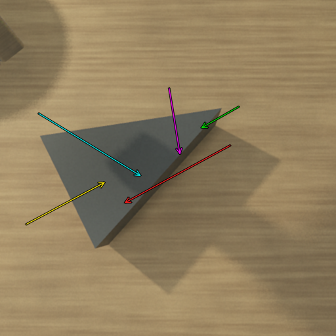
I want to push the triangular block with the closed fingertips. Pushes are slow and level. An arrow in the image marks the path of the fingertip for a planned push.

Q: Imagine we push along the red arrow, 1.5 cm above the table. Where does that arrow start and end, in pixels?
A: From (230, 145) to (125, 202)

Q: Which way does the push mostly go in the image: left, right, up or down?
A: left

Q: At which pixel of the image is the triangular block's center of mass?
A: (124, 167)

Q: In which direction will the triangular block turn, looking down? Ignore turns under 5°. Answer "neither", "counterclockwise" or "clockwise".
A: clockwise
